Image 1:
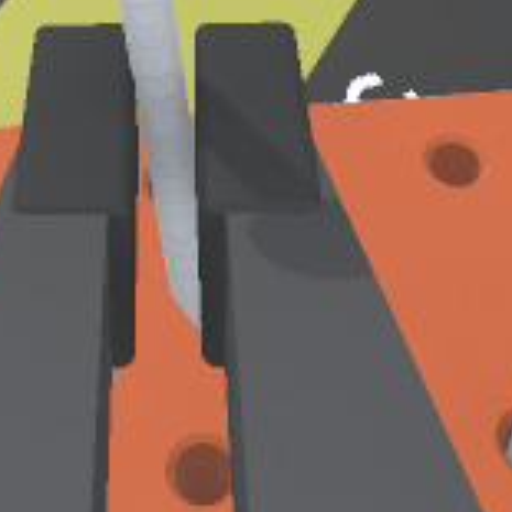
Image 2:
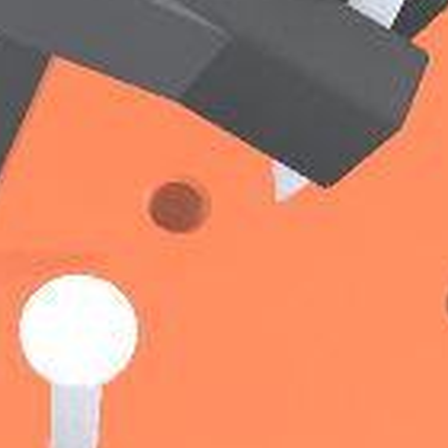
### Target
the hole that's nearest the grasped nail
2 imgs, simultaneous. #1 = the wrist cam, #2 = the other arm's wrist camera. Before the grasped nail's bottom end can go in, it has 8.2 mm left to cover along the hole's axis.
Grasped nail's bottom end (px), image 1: [198, 325]
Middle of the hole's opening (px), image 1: [204, 470]
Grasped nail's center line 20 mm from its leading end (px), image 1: [175, 185]
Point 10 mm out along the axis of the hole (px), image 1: [205, 422]
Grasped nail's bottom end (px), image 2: [278, 199]
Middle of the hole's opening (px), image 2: [176, 203]
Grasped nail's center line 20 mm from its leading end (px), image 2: [334, 84]
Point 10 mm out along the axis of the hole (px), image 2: [182, 154]
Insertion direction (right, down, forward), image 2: [-0.01, 0.59, 0.81]
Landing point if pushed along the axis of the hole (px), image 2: [270, 238]
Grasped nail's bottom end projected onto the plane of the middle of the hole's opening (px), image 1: [197, 366]
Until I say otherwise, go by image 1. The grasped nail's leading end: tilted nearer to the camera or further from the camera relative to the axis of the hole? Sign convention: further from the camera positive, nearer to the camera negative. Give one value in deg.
-6.2
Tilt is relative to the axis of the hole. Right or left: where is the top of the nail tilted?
left
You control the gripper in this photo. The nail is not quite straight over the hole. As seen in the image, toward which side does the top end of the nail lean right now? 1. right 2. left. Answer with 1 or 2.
2
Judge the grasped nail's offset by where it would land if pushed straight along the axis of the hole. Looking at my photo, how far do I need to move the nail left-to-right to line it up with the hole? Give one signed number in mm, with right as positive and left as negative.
+0.8 mm
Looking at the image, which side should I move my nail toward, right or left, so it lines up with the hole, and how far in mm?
Right, 0.8 mm
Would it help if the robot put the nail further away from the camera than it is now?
No
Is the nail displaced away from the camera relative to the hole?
Yes
